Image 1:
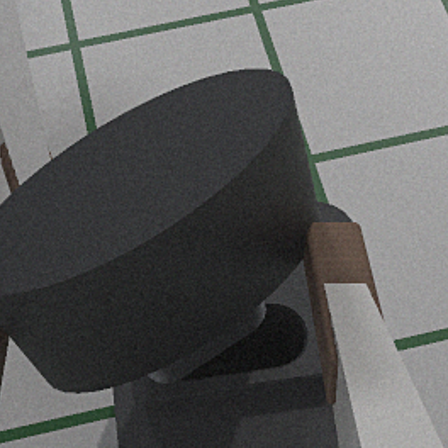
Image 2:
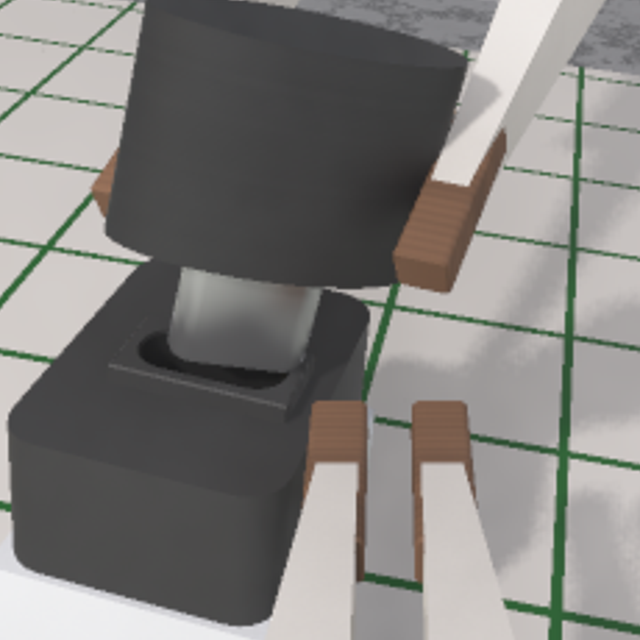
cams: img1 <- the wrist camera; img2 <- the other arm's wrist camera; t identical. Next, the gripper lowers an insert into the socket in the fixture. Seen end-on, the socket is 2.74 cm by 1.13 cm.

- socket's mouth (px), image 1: (229, 341)
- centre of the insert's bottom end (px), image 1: (205, 336)
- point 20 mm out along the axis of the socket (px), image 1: (226, 289)
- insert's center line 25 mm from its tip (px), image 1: (179, 281)
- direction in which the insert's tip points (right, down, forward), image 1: [0.20, 0.60, 0.78]
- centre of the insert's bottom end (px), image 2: (235, 353)
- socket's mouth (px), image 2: (213, 358)
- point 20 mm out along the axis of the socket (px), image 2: (217, 263)
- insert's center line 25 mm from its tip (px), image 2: (264, 233)
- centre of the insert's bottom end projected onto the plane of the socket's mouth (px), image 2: (234, 364)
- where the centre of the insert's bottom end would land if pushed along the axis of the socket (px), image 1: (206, 342)
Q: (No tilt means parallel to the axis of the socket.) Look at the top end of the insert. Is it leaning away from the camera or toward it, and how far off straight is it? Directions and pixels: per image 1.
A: Toward the camera, 5 degrees
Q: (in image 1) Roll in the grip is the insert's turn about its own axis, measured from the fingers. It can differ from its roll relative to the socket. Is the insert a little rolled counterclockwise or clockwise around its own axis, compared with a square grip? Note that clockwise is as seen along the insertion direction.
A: counterclockwise
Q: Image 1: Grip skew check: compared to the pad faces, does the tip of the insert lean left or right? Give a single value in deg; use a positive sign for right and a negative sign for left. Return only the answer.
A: 11
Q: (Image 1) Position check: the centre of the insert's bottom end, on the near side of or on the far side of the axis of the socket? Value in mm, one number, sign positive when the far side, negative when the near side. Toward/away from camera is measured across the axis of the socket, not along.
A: 0.2
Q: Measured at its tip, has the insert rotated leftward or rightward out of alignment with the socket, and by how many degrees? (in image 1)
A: Rightward, 8°
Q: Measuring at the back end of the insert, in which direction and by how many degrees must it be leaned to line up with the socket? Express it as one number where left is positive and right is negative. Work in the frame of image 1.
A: -8°
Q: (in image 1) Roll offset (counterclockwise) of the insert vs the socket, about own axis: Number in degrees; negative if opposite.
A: 22
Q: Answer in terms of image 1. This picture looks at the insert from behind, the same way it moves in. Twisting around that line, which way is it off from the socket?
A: Counterclockwise.
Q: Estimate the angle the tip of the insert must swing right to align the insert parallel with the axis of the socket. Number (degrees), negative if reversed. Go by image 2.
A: 9
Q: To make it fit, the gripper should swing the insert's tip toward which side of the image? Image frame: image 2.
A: Right
